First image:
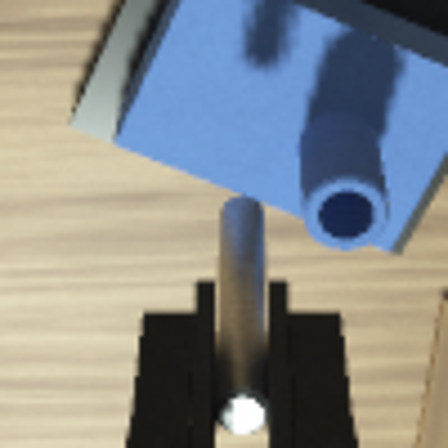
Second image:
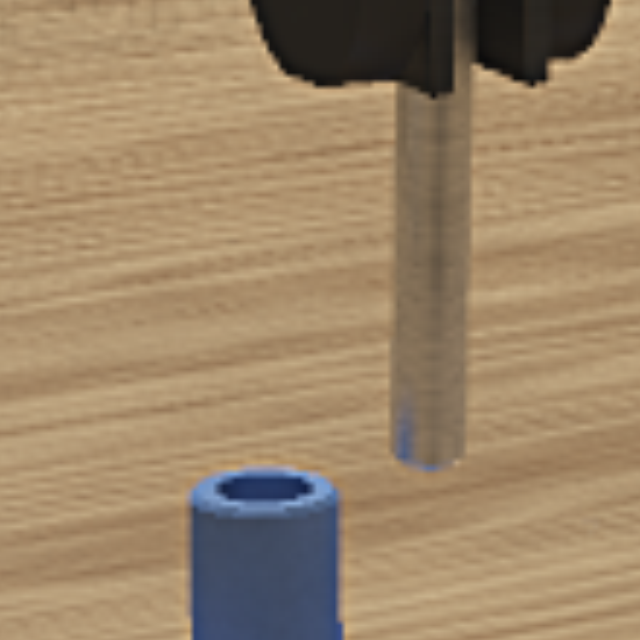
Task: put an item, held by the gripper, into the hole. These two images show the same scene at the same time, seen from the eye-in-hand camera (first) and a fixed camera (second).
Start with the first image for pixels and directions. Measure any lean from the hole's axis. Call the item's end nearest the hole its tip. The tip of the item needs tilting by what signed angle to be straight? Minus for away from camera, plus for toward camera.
+3°

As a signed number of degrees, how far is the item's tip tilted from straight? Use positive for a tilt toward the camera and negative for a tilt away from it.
-3°

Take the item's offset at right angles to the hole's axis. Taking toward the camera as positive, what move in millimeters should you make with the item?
-1.0 mm
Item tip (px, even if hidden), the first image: (242, 213)
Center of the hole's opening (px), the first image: (346, 215)
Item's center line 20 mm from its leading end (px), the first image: (242, 324)
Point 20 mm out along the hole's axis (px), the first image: (360, 335)
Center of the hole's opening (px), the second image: (264, 488)
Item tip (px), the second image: (428, 460)
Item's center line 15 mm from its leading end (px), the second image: (432, 206)
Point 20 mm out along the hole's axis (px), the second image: (258, 137)
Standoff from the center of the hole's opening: 0.2 mm
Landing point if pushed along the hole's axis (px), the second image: (428, 464)
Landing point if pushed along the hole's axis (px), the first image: (242, 212)

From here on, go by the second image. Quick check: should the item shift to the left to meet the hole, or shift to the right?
It should shift to the left.

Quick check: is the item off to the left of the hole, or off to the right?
It's off to the right.

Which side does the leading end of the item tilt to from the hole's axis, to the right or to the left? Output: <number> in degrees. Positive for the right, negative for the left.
-1

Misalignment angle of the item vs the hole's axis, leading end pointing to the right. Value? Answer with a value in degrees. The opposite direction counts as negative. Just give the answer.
-1
